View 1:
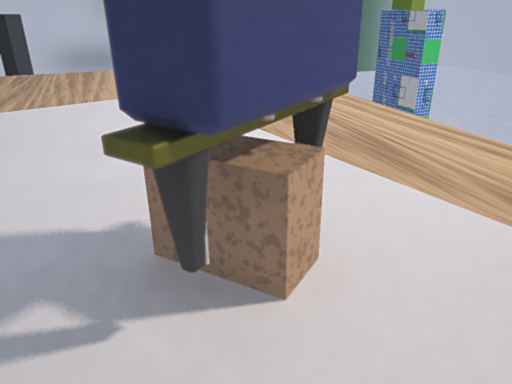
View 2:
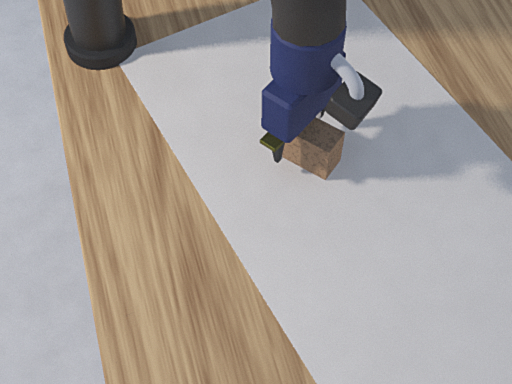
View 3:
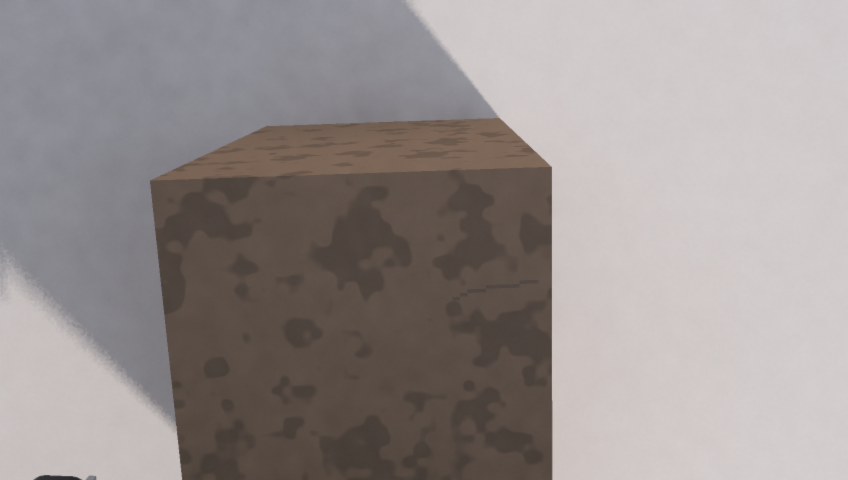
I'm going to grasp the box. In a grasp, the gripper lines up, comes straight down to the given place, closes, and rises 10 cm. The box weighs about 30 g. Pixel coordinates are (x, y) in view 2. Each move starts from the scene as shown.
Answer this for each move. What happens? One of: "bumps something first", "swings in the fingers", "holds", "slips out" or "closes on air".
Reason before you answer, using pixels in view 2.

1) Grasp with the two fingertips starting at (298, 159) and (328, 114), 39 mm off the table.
Way in: clear.
The fingers overlap it by 13 mm from their tips.
Width at the pads: 33 mm
Once gripped, the pads press on it head-on.
Weight: about 30 g
Center of mass: (309, 143), 5 mm horizontally from the middle of where it's gripped
The pads can hold that.
Answer: holds

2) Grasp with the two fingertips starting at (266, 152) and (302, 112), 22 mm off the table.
Way in: clear.
The fingers overlap it by 30 mm from their tips.
Width at the pads: 33 mm
Once gripped, the pads press on it head-on.
Weight: about 30 g
Center of mass: (309, 143), 33 mm horizontally from the middle of where it's gripped
The pads can hold that.
Answer: holds

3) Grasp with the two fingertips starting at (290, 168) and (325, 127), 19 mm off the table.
Way in: clear.
The fingers overlap it by 33 mm from their tips.
Width at the pads: 33 mm
Once gripped, the pads press on it head-on.
Weight: about 30 g
Center of mass: (309, 143), 1 mm horizontally from the middle of where it's gripped
The pads can hold that.
Answer: holds

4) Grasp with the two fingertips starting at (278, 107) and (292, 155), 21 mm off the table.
Way in: clear.
The fingers overlap it by 31 mm from their tips.
They meet a corner or a slope.
That's too steep for friction to hold.
Answer: slips out

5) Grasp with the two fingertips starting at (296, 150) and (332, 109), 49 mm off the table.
Way in: clear.
The fingers overlap it by 3 mm from their tips.
Width at the pads: 33 mm
Once gripped, the pads press on it head-on.
Weight: about 30 g
Center of mass: (309, 143), 4 mm horizontally from the middle of where it's gripped
The pads can hold that.
Answer: holds

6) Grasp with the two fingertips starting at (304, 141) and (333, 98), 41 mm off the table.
Way in: a finger hits the box at (306, 136).
Answer: bumps something first

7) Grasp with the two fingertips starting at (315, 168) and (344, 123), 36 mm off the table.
Way in: clear.
The fingers overlap it by 16 mm from their tips.
Width at the pads: 33 mm
Once gripped, the pads press on it head-on.
Weight: about 30 g
Center of mass: (309, 143), 24 mm horizontally from the middle of where it's gripped
The pads can hold that.
Answer: holds

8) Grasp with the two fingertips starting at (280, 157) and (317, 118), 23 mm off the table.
Way in: clear.
The fingers overlap it by 29 mm from their tips.
Width at the pads: 33 mm
Once gripped, the pads press on it head-on.
Weight: about 30 g
Center of mass: (309, 143), 14 mm horizontally from the middle of where it's gripped
The pads can hold that.
Answer: holds
